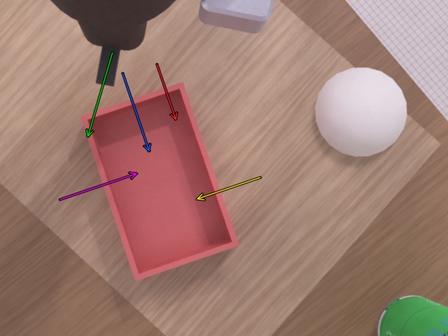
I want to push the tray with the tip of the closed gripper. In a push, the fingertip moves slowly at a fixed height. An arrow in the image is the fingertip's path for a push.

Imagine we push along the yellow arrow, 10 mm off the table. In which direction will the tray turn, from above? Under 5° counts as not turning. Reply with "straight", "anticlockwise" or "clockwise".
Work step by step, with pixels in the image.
The push goes from (260, 177) to (197, 198).
In the image, it goes mostly left.
The center of mass is at (159, 180).
The push's line passes below the center of mass.
Pushing left, below the center of mass, turns it clockwise.
Answer: clockwise
